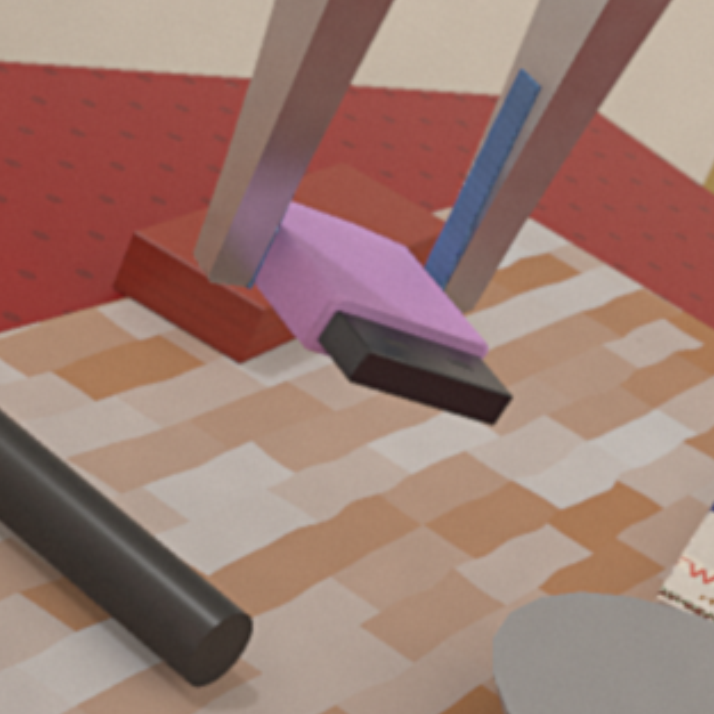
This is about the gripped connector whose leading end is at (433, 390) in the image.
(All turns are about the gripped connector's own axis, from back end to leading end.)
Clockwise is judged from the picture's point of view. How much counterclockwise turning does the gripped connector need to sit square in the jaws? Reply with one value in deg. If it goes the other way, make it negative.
+10
